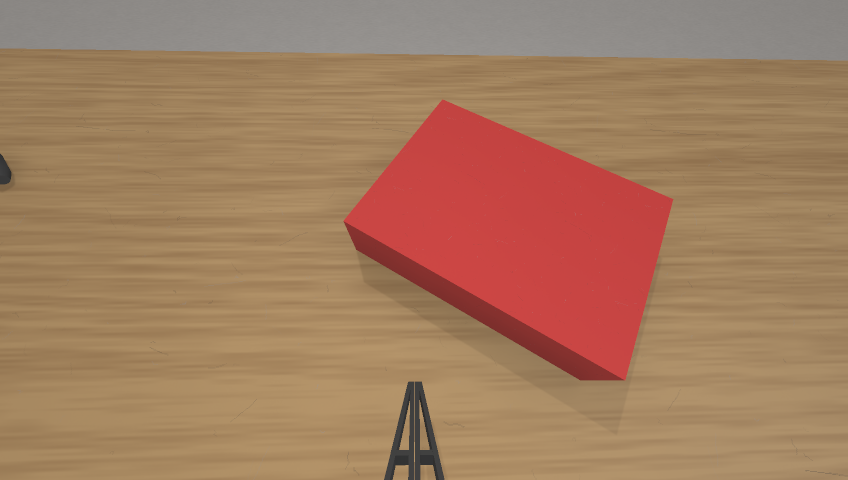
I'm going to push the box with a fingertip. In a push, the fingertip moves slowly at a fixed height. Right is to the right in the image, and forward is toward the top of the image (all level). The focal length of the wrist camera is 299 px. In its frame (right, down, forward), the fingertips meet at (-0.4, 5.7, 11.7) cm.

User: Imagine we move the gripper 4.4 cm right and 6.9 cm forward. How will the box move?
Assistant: It slides along with almost no turn.

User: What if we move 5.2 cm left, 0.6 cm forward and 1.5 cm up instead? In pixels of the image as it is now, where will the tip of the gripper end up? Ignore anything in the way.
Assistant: (267, 367)
